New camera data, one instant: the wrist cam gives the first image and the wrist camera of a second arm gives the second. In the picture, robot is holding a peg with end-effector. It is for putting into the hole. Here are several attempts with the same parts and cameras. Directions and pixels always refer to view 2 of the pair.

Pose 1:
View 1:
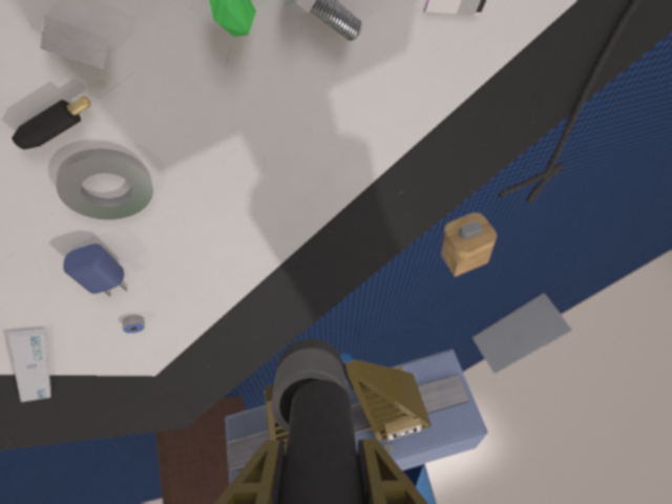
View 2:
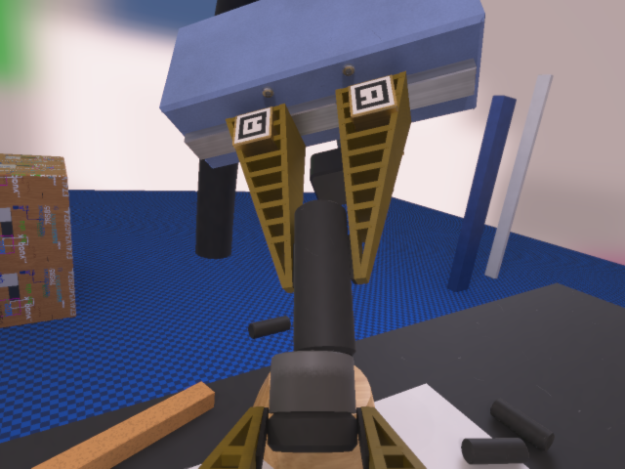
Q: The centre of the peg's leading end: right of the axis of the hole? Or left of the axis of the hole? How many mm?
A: 3.7 mm right
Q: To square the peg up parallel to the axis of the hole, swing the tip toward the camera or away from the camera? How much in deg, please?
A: 0°
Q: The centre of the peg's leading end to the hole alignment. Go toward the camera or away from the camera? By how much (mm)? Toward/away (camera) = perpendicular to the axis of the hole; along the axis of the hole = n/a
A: 0.5 mm away
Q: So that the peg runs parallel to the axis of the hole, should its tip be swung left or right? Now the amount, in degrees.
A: 1° left
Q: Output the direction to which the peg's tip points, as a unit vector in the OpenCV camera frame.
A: [0.02, 0.88, -0.47]
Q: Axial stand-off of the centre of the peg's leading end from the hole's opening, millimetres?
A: 0.3 mm

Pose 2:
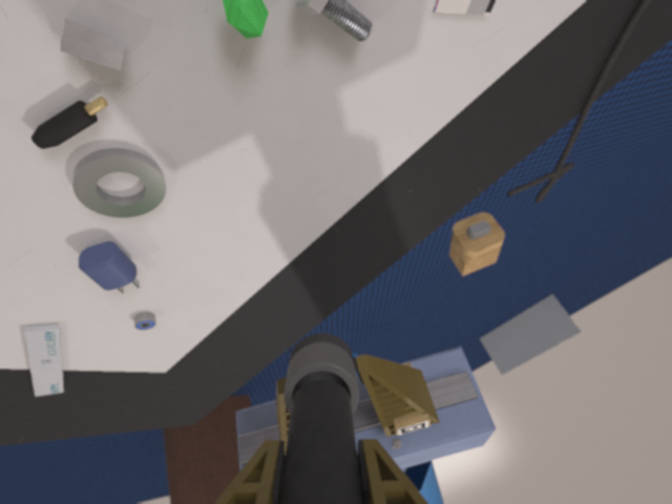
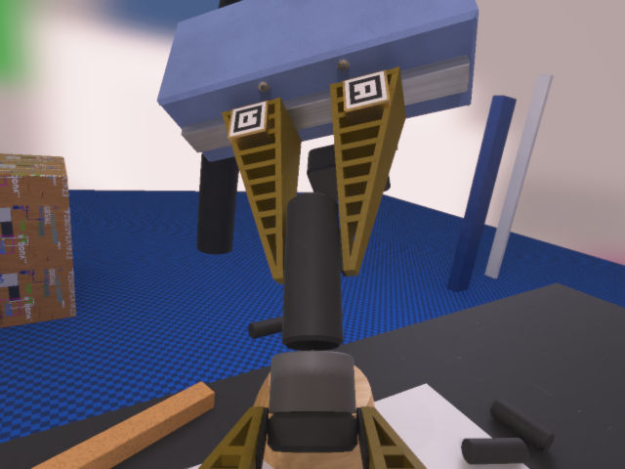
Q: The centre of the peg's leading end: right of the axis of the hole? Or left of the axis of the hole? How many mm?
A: 0.0 mm
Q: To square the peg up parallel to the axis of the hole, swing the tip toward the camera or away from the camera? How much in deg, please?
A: 0°
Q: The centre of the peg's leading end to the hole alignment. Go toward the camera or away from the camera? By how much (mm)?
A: 0.0 mm
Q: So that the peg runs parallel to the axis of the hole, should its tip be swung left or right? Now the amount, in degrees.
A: 0°
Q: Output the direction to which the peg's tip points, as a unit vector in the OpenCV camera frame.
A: [0.00, 0.88, -0.47]
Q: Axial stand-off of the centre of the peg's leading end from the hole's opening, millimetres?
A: 3.5 mm

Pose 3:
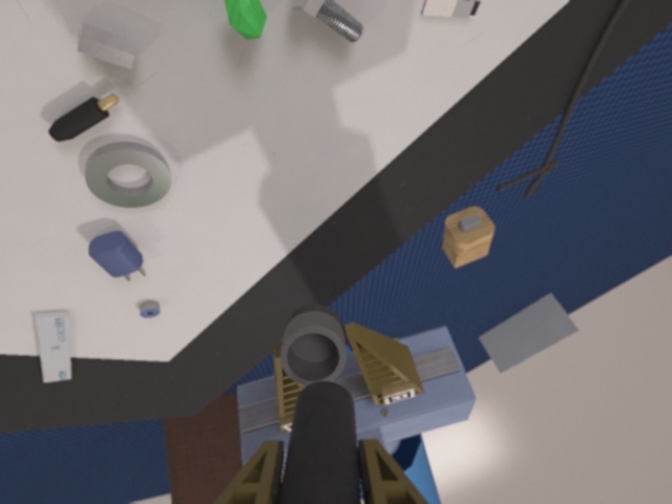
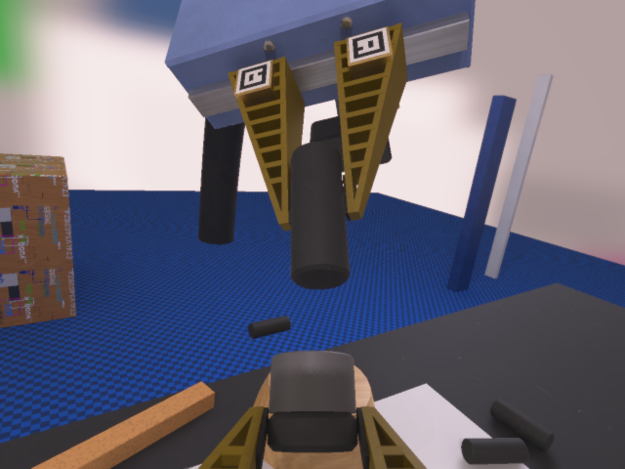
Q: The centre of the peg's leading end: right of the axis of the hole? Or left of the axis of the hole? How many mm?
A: 2.6 mm right
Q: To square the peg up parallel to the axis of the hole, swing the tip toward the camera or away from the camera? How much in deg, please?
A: 2° away
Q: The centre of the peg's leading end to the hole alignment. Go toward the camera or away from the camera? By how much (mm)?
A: 5.9 mm away
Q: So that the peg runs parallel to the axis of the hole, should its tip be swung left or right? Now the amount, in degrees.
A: 1° left
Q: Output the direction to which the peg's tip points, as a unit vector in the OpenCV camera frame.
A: [0.03, 0.87, -0.50]
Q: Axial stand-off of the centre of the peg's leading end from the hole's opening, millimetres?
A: 22.6 mm

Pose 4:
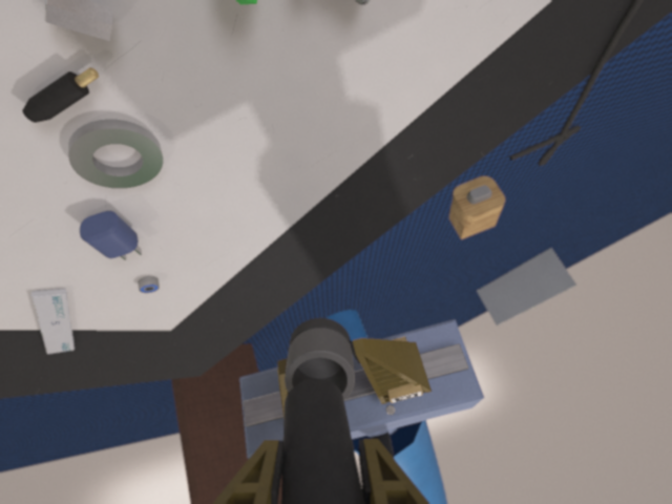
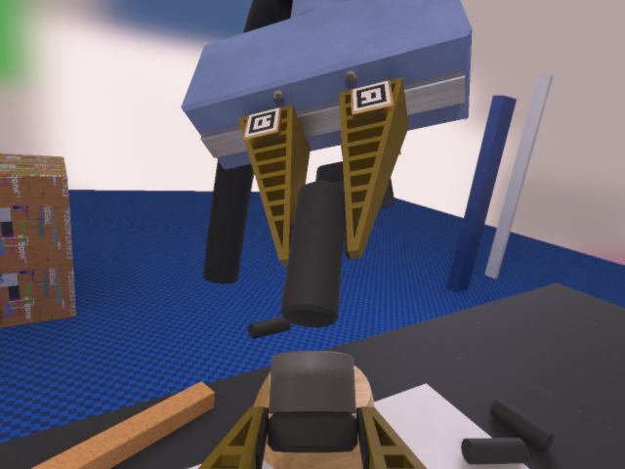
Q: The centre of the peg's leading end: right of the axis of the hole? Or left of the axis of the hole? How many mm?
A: 1.2 mm left
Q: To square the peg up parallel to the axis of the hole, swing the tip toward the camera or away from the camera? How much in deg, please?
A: 4° away
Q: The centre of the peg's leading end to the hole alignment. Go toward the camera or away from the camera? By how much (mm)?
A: 1.9 mm toward
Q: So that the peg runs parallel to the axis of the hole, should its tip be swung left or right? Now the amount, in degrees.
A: 6° right
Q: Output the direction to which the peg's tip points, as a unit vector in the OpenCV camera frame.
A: [-0.10, 0.84, -0.53]
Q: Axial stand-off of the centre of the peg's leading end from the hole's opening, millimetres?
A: 12.3 mm
